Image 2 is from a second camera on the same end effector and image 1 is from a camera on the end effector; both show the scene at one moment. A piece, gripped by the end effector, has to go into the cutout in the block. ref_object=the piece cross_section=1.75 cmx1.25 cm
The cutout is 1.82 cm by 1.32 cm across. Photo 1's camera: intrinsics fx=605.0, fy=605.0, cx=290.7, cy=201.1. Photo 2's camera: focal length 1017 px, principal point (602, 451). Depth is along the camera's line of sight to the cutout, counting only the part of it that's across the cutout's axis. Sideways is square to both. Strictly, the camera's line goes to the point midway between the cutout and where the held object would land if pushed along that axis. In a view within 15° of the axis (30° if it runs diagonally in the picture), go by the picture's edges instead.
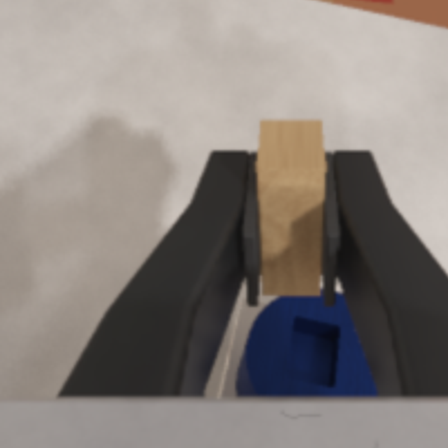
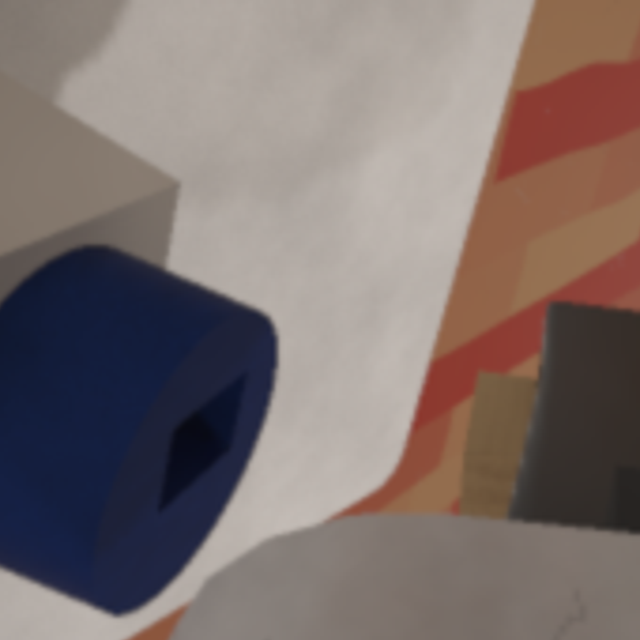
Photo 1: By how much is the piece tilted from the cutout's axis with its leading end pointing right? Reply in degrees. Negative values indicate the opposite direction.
15

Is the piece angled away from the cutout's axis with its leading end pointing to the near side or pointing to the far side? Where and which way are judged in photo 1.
near side

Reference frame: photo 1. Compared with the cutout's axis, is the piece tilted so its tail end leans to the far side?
yes

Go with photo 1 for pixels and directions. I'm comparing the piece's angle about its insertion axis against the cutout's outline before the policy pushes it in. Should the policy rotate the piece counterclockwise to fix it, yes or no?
No.

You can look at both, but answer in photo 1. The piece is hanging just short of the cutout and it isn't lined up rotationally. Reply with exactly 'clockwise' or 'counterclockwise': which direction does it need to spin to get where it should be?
clockwise
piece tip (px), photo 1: (291, 267)
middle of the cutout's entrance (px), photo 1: (314, 350)
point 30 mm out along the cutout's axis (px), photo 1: (343, 292)
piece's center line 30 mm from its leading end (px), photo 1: (291, 155)
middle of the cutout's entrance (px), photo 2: (204, 439)
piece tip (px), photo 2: (468, 450)
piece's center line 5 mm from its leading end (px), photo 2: (508, 454)
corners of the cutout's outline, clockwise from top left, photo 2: (172, 428), (248, 368), (231, 449), (156, 515)
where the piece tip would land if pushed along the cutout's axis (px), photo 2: (230, 347)
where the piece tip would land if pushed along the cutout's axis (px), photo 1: (268, 332)

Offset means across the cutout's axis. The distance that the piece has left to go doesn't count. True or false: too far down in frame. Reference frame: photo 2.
False

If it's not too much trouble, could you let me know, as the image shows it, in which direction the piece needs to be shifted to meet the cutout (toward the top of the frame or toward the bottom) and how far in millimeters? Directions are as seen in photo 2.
Toward the bottom of the frame, 12 mm

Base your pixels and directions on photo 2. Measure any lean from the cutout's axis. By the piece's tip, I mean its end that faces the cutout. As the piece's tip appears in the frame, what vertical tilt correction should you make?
Tip tilted up

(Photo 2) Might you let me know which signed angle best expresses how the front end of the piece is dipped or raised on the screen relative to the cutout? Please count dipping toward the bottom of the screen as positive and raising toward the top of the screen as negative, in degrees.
+17°
